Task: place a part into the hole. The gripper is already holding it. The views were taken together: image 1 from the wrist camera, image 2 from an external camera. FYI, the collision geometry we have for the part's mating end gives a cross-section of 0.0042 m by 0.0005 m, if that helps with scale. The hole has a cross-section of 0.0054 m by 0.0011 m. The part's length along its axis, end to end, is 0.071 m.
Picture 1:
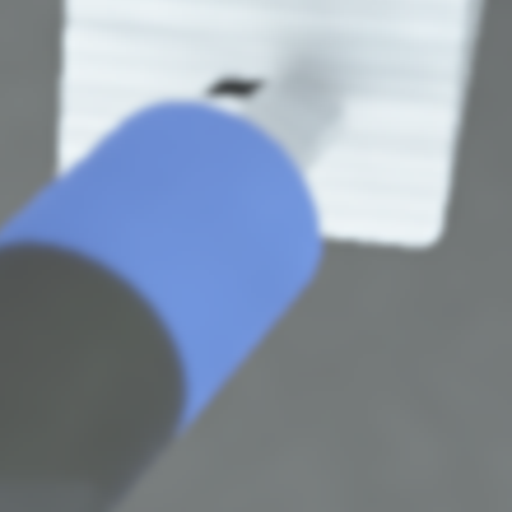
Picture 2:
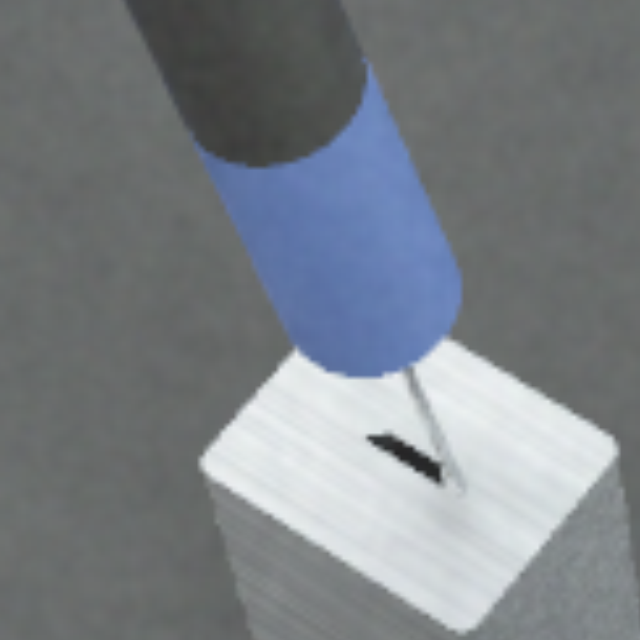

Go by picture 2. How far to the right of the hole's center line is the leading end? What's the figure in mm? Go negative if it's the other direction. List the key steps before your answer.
Leading end at (452, 471), hole at (408, 455)
Gap along the axis ≈ 0.5 mm
Pushed straight in, it lands at (454, 476)
Its miss has a component of 39.8 px to the right
Scale that way ≈ 19.52 px/mm
Offset = 39.8 / 19.52 = 2.0 mm
Final answer: 2.0
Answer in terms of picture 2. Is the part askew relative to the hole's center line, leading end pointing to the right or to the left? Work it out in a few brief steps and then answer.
Leading end at (452, 471)
30 mm back along its center line: (275, 90)
If it were straight, that would be at (384, 141)
The difference has a component of 97.2 px to the left
At about 21.79 px/mm, that's 97.2 / 21.79 = 4.5 mm
Its rear end leans asin(4.5 / 30) = 9° that way, so its leading end points to the right
Final answer: Right
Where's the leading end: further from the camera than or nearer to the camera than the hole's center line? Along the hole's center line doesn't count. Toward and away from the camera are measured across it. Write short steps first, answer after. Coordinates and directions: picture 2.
Picture 2: leading end at (452, 471), hole at (408, 455)
Picture 1: leading end at (316, 94), hole at (257, 90)
Let g be the gap along the axis, d the offset away from picture 2's camera, and s the offset to the right in picture 2
s ≈ 2.0 mm
In picture 2 it looks -1.3 mm out along the axis: 0.52 g + 0.86 d - 0.01 s = -1.3
In picture 1 it looks -0.7 mm out along the axis: 0.36 g - 0.44 d - 0.82 s = -0.7
Solving: g = 0.5 mm, d = -1.8 mm
Final answer: Nearer
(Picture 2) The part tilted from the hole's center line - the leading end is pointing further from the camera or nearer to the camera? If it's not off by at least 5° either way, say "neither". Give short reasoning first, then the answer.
Leading end at (452, 471)
30 mm back along its center line: (275, 90)
If it were straight, that would be at (384, 141)
The difference has a component of 81.8 px further from the camera
At about 17.66 px/mm, that's 81.8 / 17.66 = 4.6 mm
Its rear end leans asin(4.6 / 30) = 9° that way, so its leading end points nearer to the camera
Final answer: Nearer
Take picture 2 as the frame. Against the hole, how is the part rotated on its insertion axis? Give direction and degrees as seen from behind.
Clockwise 28°
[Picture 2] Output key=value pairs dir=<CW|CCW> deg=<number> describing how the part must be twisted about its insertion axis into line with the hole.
dir=CCW deg=28
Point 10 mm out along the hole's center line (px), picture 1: (229, 171)
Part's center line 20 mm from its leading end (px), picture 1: (160, 257)
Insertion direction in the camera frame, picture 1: [0.21, -0.48, 0.85]
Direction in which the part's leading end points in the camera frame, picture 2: [0.24, 0.66, 0.71]
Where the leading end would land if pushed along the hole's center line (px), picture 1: (317, 89)
